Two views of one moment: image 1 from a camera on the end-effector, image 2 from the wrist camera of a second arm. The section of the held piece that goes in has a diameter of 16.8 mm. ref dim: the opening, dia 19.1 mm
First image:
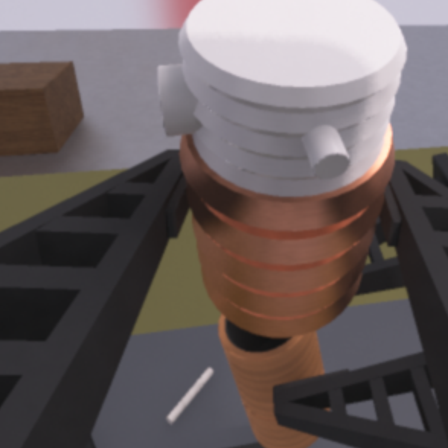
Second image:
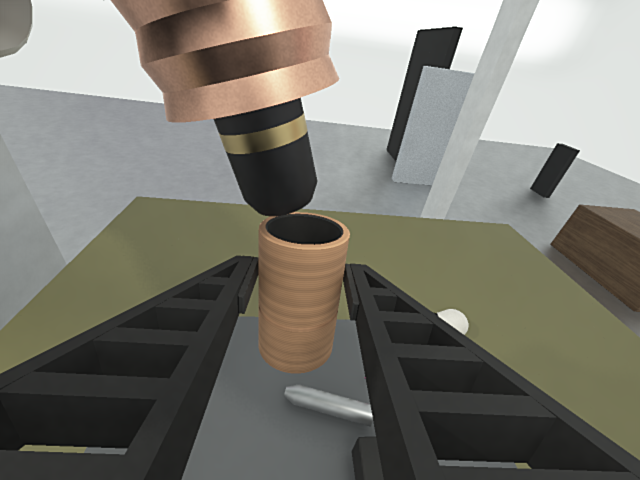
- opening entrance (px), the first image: (264, 314)
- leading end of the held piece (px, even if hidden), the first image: (280, 304)
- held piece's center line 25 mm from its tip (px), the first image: (283, 244)
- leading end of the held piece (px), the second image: (284, 200)
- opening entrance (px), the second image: (304, 227)
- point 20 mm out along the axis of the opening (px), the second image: (311, 146)
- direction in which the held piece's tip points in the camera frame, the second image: [0.18, 0.80, 0.57]
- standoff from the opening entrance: 8.3 mm
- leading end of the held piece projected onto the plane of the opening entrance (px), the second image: (282, 233)
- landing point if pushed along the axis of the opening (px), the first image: (286, 328)

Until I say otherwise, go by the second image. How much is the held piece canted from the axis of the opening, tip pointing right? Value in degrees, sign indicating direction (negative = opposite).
16.2

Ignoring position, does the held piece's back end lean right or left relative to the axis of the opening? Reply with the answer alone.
left

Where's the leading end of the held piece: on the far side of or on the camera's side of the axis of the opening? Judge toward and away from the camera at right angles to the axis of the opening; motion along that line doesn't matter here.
camera's side

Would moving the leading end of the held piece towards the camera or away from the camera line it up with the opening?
away

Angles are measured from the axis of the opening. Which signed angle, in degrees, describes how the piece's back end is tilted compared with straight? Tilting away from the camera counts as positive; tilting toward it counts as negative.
-9.8°

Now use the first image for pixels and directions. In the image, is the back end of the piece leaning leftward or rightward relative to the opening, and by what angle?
Rightward, 7.1°

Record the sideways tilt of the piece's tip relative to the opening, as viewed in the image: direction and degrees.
Left, 7.1°
